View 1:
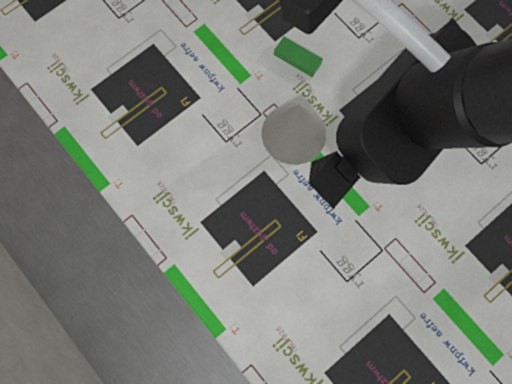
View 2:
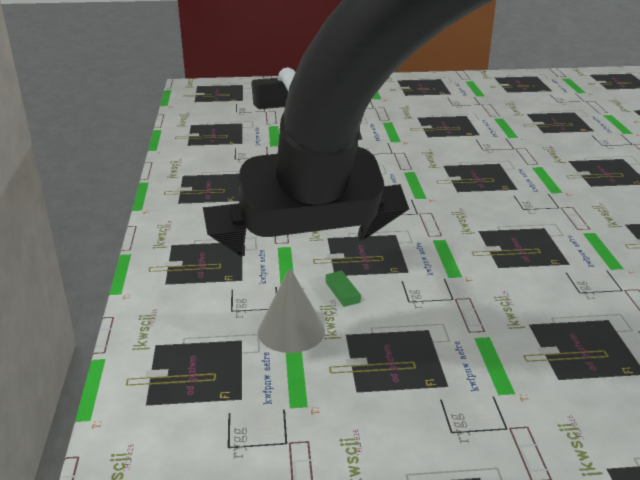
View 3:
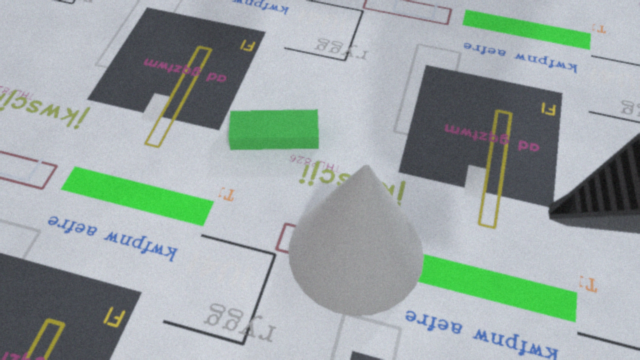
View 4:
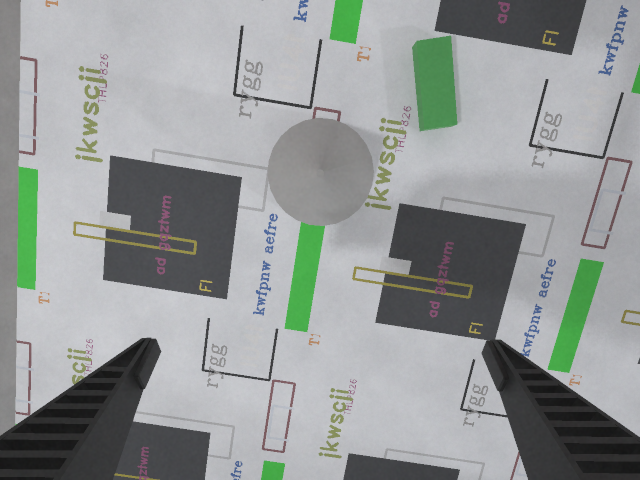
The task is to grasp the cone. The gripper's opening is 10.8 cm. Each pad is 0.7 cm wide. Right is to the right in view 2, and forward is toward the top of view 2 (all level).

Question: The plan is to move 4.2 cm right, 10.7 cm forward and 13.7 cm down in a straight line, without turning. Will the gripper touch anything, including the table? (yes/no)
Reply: yes
